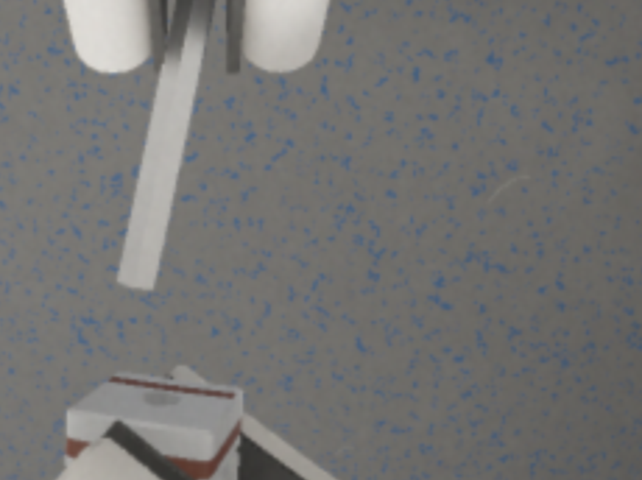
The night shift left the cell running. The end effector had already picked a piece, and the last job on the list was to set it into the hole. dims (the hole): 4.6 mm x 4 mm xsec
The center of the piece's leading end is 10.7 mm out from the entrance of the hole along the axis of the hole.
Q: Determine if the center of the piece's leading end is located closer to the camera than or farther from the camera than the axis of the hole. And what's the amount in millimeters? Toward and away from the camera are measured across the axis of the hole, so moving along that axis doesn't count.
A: 3.3 mm farther

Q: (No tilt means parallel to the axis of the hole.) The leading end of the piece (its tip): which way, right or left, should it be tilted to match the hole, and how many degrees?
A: Right, 9°

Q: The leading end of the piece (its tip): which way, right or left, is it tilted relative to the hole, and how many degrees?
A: Left, 9°

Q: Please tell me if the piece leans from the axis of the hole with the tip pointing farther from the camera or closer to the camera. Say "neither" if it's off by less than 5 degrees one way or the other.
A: neither

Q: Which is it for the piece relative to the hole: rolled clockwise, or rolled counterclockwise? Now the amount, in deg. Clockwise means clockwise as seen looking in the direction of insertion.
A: Unclear from this view: probably between 8 degrees clockwise and 23 degrees counterclockwise. A closer look or another angle would help.

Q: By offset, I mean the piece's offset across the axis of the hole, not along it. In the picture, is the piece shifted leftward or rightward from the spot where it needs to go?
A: It's shifted leftward.

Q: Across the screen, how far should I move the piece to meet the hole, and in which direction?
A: 2.9 mm to the right
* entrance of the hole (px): (160, 398)
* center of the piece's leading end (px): (136, 285)
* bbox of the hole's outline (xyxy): [137, 392, 182, 405]
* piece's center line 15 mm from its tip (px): (167, 138)
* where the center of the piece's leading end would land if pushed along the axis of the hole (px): (130, 387)
